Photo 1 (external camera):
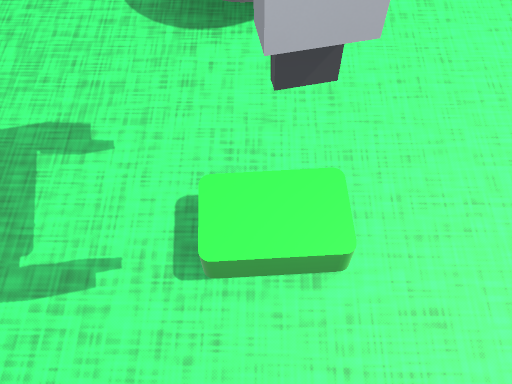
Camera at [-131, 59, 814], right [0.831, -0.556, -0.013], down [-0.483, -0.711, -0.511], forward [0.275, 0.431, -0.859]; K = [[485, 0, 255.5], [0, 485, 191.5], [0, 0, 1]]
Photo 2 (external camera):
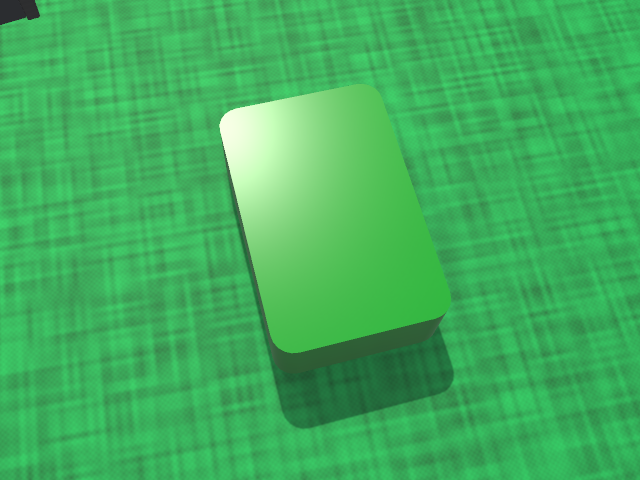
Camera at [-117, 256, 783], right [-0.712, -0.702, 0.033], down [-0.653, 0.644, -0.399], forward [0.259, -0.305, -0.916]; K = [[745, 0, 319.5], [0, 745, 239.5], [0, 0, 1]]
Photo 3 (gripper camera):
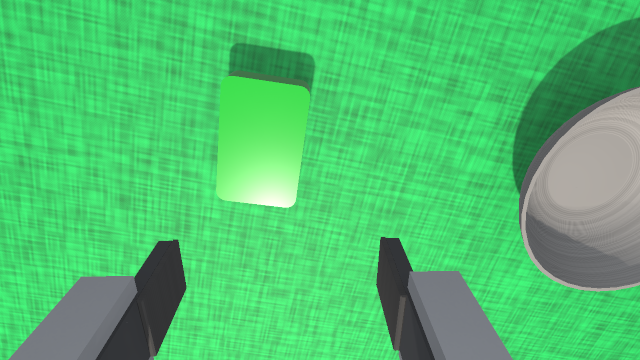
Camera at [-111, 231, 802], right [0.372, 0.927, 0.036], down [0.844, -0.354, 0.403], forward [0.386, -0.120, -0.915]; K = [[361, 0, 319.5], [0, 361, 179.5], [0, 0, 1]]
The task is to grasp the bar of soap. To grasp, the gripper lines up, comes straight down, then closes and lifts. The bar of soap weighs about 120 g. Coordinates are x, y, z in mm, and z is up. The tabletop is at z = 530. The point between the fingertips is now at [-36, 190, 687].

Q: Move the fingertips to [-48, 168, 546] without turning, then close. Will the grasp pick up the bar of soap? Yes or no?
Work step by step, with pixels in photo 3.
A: Open fingertips: [208, 143] and [310, 143]
Their height above the table: 16 mm
Way in: clear.
The fingers overlap it by 11 mm from their tips.
Width at the pads: 62 mm
Once gripped, the pads press on it about 5° from head-on.
Weight: about 120 g
Center of mass: [262, 141], 1 mm horizontally from the middle of where it's gripped
The pads can hold that.
Answer: Yes

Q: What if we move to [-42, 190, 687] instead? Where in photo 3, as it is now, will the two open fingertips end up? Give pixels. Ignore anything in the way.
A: [174, 251] and [372, 248]

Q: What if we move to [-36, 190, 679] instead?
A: [188, 252] and [374, 249]

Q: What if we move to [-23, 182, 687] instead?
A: [182, 294] and [370, 290]

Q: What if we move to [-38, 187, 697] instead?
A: [163, 278] and [374, 275]
